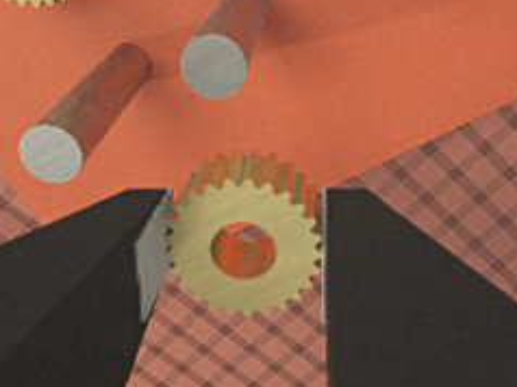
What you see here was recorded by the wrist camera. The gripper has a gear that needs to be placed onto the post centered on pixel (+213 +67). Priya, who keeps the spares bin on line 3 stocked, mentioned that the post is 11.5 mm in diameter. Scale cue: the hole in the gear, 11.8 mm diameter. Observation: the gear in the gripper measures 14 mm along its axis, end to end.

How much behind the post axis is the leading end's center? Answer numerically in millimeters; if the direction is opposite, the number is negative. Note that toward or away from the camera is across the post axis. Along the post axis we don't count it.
+25.9
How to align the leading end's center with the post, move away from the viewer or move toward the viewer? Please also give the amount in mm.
25.9 mm toward
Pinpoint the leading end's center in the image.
(250, 215)
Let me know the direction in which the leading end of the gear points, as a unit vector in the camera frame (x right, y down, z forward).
[0.01, -0.47, 0.88]
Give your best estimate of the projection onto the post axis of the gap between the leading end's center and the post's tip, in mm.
0.3
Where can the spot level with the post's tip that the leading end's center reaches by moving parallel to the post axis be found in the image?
(250, 215)
